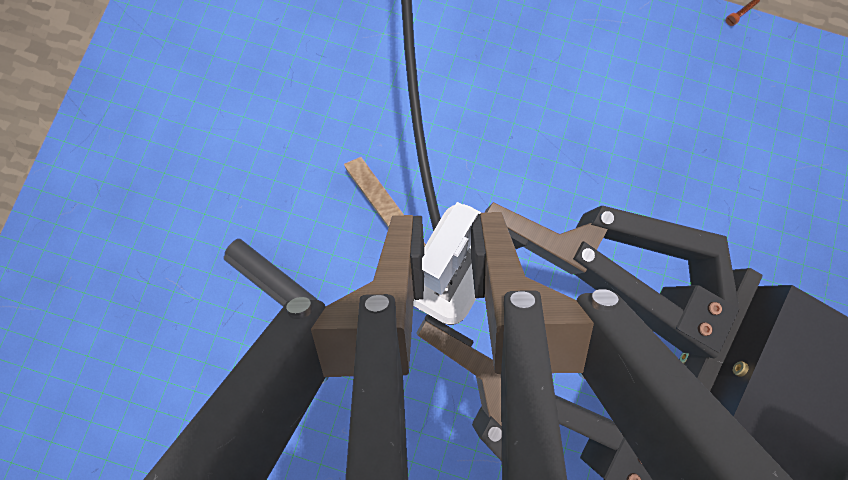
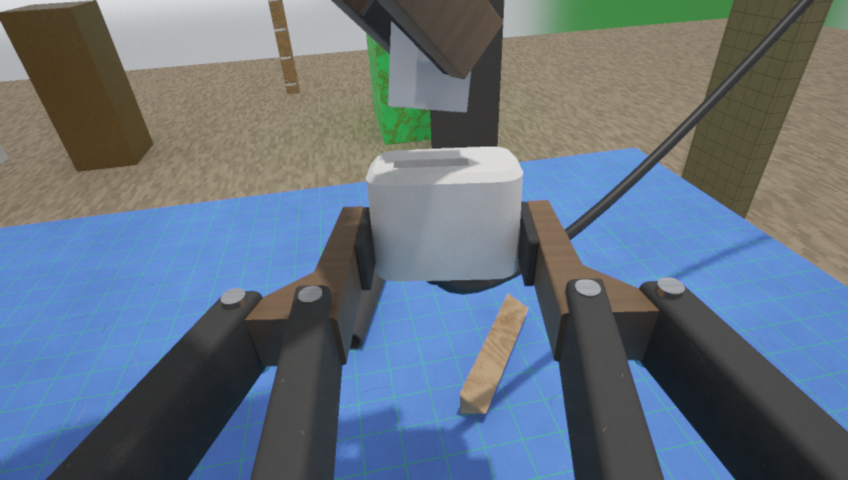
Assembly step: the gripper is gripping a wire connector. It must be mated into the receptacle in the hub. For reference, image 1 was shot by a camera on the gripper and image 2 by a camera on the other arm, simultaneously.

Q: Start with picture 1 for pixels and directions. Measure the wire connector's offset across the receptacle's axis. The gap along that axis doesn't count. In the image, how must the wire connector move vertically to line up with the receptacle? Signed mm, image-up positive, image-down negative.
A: -0.9 mm
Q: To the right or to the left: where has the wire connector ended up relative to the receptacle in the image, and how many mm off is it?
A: To the left, 2.1 mm
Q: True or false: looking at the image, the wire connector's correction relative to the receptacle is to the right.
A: True
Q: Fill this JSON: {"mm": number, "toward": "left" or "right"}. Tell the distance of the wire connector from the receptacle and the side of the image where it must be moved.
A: {"mm": 2.1, "toward": "right"}
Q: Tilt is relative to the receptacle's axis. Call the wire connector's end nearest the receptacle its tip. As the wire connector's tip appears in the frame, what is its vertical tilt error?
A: Tip tilted down
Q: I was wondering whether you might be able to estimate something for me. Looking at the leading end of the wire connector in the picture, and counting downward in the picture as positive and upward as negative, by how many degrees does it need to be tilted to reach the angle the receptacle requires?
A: -8°
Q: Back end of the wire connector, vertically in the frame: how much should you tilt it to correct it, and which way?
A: 8°, down
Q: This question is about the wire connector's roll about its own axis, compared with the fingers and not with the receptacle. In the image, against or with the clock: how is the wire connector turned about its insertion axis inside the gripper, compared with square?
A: with the clock
